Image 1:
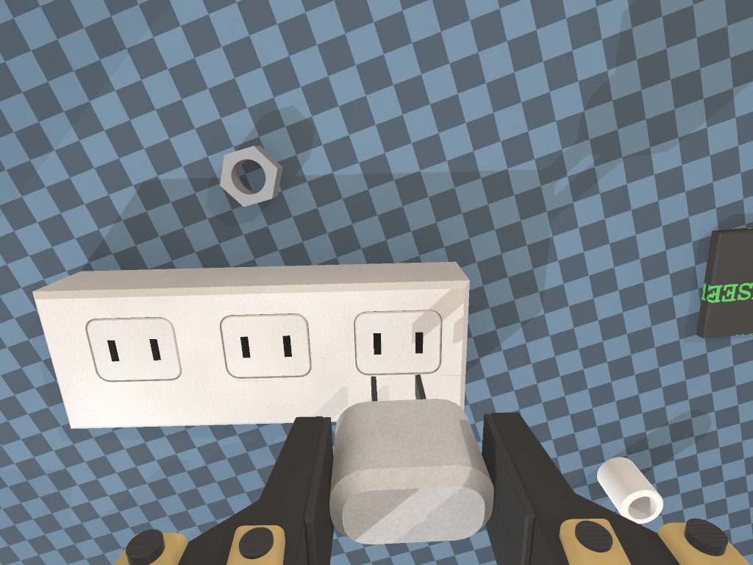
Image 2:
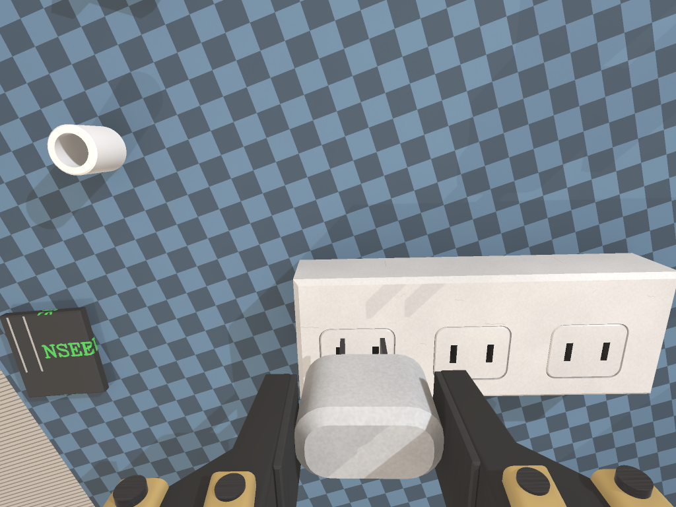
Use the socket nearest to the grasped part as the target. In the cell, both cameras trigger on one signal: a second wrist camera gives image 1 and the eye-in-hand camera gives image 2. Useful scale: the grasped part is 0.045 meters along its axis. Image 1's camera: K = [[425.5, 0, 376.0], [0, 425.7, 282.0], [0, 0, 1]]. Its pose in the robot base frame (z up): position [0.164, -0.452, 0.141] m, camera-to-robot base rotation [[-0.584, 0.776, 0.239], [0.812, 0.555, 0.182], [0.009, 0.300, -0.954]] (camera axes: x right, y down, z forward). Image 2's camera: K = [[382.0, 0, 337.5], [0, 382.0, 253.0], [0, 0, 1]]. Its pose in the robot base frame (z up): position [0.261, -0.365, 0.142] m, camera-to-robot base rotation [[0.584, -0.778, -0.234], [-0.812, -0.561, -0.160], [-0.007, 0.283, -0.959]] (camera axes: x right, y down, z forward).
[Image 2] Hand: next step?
Move the grasped part 2.0 mm left and 8.7 mm away from the camera. Then guide it straight in.
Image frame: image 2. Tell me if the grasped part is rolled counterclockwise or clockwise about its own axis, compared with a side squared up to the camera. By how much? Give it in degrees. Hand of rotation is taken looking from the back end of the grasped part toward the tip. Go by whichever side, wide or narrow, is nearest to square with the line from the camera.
clockwise, 3°
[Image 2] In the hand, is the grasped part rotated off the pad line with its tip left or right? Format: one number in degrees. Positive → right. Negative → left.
2
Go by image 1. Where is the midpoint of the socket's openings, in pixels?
[398, 343]
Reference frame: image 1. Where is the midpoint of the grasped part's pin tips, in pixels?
[395, 384]
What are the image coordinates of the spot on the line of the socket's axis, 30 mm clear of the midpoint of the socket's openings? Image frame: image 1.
[405, 399]
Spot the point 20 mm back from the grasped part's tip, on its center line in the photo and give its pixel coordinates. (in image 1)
[401, 429]
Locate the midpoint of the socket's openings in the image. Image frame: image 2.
[357, 355]
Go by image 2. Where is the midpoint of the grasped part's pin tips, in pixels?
[362, 346]
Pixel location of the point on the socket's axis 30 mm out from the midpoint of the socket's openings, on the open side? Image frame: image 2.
[361, 414]
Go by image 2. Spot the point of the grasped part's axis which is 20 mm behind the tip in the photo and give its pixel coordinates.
[364, 382]
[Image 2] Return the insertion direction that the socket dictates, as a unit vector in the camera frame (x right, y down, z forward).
[0.01, -0.28, 0.96]
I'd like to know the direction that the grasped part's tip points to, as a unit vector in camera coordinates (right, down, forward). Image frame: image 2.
[0.03, -0.26, 0.97]
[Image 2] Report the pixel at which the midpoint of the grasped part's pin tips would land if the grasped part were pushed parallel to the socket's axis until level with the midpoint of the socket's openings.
[361, 333]
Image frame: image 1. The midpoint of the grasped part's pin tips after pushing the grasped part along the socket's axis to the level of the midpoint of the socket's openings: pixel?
[394, 369]
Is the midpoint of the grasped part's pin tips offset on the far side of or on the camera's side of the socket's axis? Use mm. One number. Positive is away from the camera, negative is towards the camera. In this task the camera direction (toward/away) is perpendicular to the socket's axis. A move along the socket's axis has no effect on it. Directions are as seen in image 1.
8.6
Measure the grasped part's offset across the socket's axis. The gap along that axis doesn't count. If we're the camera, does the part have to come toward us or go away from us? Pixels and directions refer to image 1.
toward us
